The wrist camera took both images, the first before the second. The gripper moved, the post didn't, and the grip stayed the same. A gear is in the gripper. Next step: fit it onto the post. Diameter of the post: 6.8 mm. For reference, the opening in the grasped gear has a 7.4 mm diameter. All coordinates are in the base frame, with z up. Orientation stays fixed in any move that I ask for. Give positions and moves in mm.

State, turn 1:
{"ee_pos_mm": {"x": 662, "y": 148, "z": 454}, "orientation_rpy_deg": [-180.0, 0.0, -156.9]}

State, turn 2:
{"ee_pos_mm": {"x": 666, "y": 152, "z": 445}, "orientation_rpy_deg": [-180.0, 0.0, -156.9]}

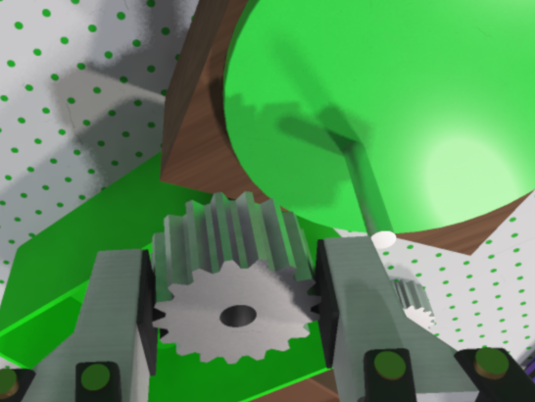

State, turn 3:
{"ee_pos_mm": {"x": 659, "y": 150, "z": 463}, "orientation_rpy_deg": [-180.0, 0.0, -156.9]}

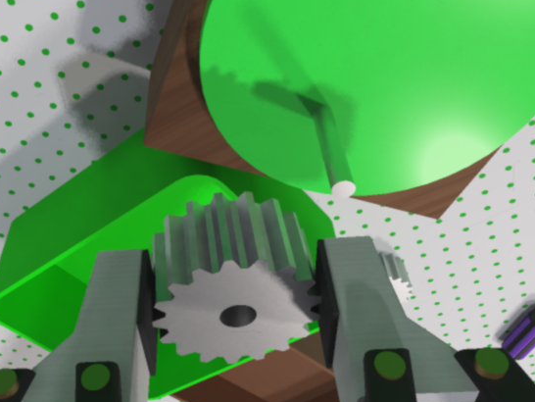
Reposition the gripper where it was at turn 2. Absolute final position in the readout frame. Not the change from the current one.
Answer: {"x": 666, "y": 152, "z": 445}
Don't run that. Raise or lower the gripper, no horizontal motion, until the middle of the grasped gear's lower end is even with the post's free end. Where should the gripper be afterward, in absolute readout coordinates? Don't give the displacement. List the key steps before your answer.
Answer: Now at {"x": 659, "y": 150, "z": 463}
Move by {"x": 0, "y": 0, "z": -39}
x: 659 + 0 = 659
y: 150 + 0 = 150
z: 463 - 39 = 424
=> {"x": 659, "y": 150, "z": 424}
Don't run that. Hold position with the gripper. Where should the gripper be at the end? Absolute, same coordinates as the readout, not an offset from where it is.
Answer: {"x": 659, "y": 150, "z": 463}
